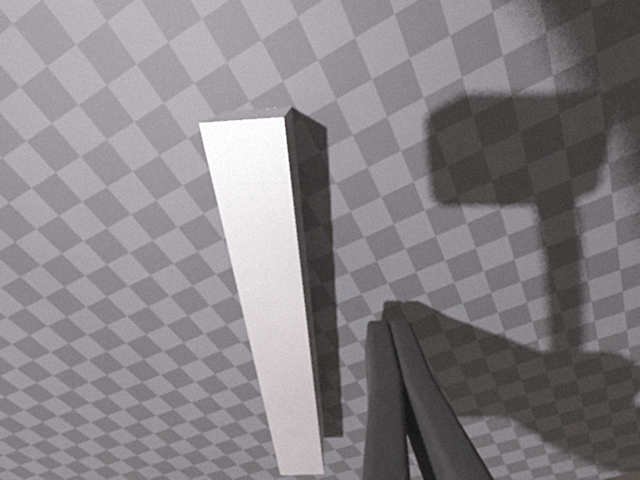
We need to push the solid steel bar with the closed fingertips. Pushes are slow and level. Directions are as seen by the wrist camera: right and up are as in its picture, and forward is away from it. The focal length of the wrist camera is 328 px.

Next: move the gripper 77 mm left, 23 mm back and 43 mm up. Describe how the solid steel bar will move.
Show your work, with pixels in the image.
The push goes from (386, 338) to (197, 243).
In the image, it goes mostly left.
The center of mass is at (284, 331). Projected to the push's height, it's at (282, 345).
The push's line passes above the center of mass.
Pushing left, above the center of mass, turns it counterclockwise.
Answer: It slides, and turns counterclockwise by about 25° (seen from above).
